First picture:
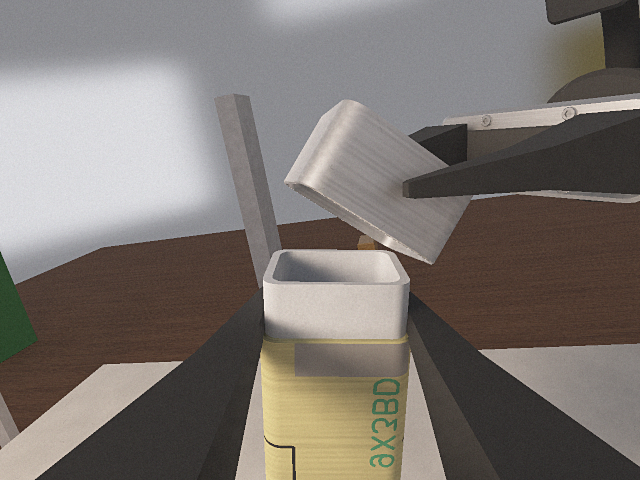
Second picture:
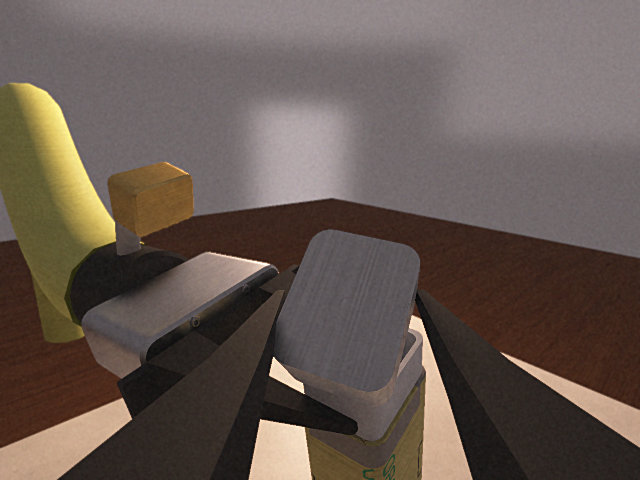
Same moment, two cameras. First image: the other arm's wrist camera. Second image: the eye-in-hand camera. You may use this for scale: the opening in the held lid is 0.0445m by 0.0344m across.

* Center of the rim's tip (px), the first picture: (335, 264)
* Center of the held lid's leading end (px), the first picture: (353, 221)
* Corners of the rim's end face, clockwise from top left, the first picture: (274, 249), (392, 250), (413, 285), (260, 284)
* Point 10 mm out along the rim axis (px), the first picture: (335, 235)
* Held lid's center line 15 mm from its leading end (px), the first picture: (377, 179)
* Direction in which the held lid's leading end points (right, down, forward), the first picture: [-0.50, 0.86, 0.00]
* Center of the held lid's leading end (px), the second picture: (353, 327)
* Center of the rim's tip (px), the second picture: (364, 351)
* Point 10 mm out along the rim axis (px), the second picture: (363, 330)
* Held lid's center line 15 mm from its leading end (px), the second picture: (349, 312)
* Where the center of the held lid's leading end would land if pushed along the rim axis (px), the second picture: (355, 359)
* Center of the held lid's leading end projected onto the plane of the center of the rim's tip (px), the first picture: (352, 265)
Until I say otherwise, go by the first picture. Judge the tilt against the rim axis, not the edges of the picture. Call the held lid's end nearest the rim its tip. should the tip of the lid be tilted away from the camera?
yes
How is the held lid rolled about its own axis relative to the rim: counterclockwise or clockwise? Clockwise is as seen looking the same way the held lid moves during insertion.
Counterclockwise
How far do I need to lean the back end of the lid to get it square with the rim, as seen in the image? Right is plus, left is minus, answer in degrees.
-29°
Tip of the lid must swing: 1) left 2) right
2
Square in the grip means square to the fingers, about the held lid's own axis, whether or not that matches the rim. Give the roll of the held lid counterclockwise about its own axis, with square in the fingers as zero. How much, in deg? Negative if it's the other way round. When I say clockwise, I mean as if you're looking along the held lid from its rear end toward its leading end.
-19
